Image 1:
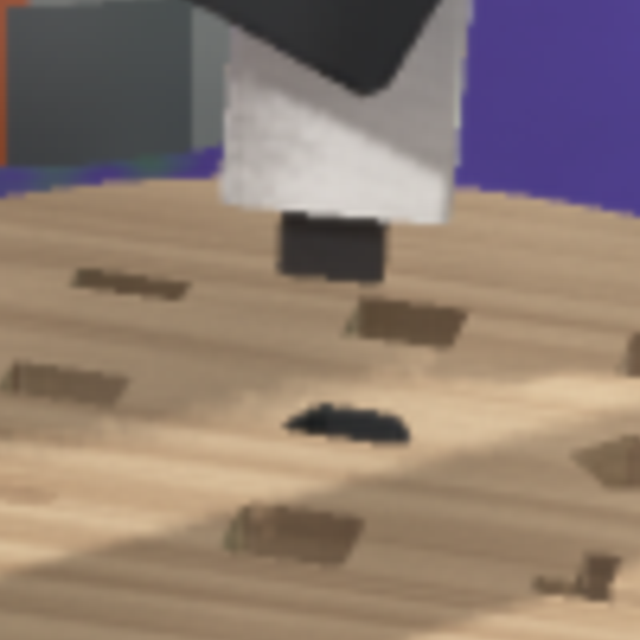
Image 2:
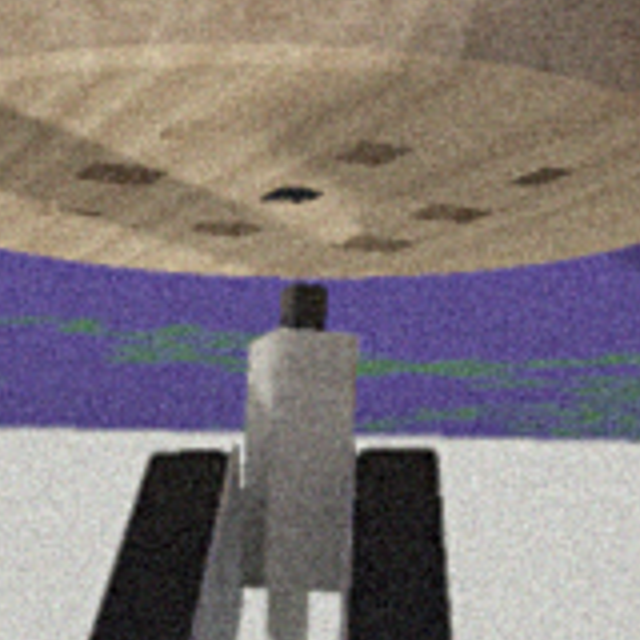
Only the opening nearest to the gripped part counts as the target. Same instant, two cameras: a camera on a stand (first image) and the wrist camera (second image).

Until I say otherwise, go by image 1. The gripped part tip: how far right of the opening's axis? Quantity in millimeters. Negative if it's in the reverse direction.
-2.0
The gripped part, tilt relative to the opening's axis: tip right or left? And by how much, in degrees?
Left, 1°
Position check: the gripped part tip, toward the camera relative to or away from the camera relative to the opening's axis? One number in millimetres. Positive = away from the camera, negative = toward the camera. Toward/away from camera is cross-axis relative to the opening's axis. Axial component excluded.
1.2
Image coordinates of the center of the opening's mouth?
[351, 423]
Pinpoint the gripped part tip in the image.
[330, 269]
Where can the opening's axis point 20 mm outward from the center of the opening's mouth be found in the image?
[368, 133]
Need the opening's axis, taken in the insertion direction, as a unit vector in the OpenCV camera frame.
[-0.09, 0.84, 0.54]
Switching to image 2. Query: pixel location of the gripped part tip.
[305, 287]
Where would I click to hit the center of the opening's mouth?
[293, 195]
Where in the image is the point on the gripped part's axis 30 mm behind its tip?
[288, 593]
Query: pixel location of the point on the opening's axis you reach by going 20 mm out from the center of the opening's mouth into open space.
[287, 385]
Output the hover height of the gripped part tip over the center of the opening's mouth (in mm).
10.2 mm
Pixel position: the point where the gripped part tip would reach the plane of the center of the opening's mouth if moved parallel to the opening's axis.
[308, 192]
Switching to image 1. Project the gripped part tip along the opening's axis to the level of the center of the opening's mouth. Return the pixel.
[322, 414]
